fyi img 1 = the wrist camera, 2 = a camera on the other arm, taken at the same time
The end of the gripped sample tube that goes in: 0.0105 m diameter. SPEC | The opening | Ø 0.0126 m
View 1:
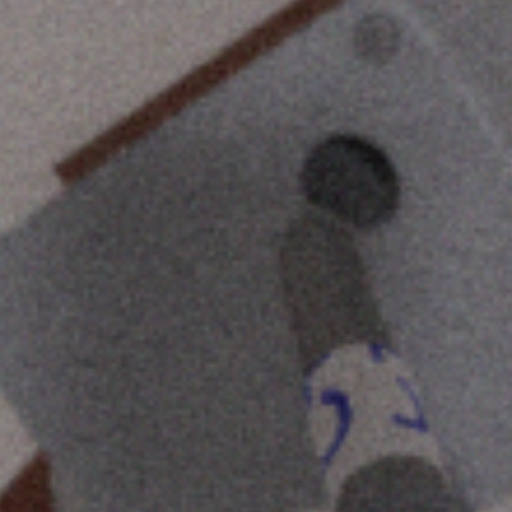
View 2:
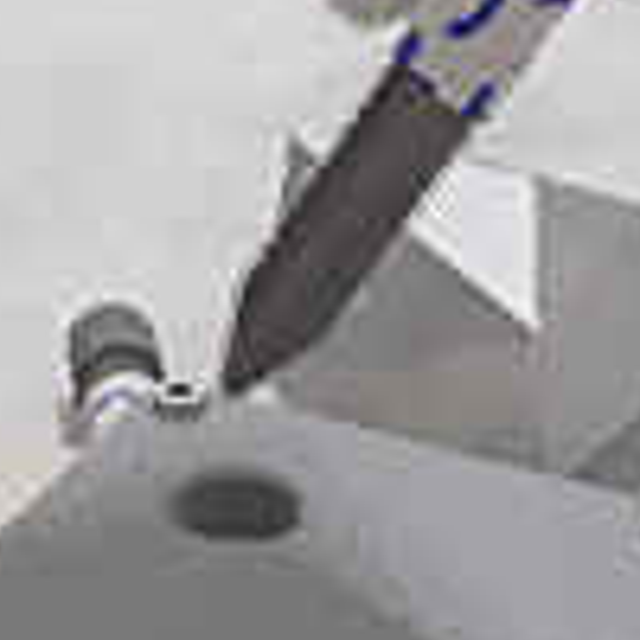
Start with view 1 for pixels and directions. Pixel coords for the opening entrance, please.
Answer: (347, 186)

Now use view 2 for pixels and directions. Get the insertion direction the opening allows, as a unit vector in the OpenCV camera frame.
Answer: [0.00, 0.80, 0.61]

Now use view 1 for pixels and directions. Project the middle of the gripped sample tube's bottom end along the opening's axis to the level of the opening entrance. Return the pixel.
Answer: (336, 177)

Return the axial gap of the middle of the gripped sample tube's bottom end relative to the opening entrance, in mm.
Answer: 11.5 mm

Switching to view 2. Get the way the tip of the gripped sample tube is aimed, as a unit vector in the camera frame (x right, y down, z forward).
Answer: [-0.52, 0.72, 0.46]

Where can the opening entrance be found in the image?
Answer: (236, 502)

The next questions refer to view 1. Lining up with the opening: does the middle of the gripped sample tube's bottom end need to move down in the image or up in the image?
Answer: down

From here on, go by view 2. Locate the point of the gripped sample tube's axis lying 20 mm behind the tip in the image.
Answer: (345, 220)

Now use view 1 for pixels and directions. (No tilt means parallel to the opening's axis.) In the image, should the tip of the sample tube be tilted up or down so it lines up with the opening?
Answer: down

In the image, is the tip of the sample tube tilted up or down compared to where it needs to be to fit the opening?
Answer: up

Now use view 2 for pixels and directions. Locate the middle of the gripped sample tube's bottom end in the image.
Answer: (224, 395)

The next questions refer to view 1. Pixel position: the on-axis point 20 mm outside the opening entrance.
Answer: (286, 246)

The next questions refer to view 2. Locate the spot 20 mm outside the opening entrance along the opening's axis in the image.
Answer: (246, 315)

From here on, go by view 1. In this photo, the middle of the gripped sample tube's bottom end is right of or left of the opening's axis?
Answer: left

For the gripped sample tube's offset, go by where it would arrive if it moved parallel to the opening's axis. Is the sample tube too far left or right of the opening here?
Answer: left

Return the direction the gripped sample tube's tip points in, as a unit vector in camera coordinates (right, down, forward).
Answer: [-0.24, -0.49, 0.84]

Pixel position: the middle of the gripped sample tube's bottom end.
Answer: (301, 210)

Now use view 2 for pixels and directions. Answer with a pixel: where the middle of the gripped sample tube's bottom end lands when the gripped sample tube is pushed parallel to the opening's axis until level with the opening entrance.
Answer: (219, 501)

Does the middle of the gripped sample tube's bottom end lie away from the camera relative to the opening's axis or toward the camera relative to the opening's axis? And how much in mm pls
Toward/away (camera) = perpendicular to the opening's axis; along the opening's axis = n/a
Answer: away, 0.2 mm

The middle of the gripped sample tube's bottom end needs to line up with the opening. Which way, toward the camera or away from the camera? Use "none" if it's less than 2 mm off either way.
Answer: none
